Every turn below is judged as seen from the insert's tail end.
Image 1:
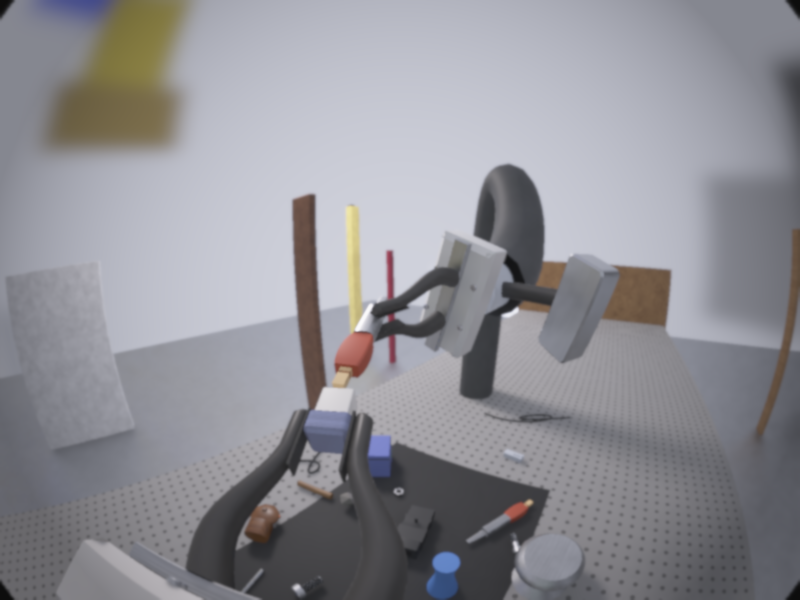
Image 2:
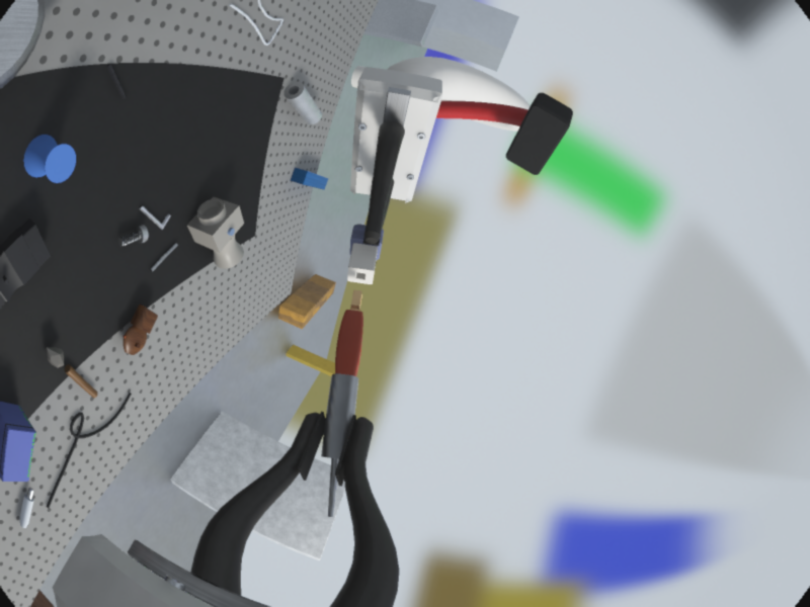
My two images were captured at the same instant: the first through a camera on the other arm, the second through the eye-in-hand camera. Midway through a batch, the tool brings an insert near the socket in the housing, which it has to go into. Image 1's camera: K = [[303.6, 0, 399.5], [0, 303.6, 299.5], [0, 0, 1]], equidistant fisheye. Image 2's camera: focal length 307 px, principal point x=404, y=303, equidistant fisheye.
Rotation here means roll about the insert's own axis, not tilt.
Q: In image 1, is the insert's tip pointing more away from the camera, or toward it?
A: toward
